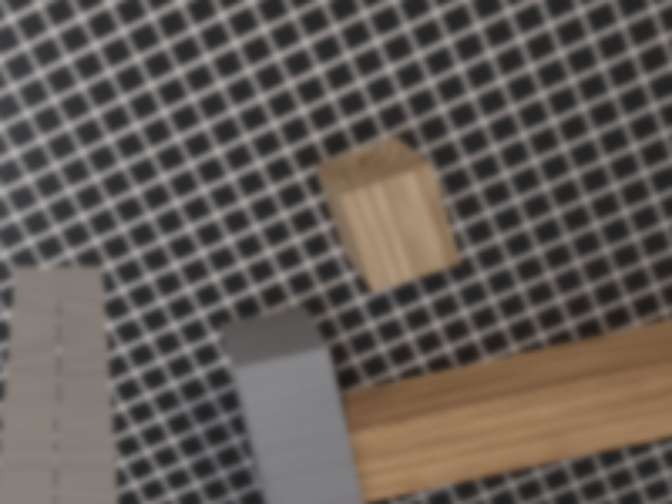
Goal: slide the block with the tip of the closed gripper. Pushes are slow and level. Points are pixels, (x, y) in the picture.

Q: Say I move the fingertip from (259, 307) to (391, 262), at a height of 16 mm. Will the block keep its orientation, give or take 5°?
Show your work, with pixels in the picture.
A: In the picture, it goes mostly right.
The center of mass is at (384, 211).
The push's line passes below the center of mass.
Pushing right, below the center of mass, turns it counterclockwise.
Answer: No
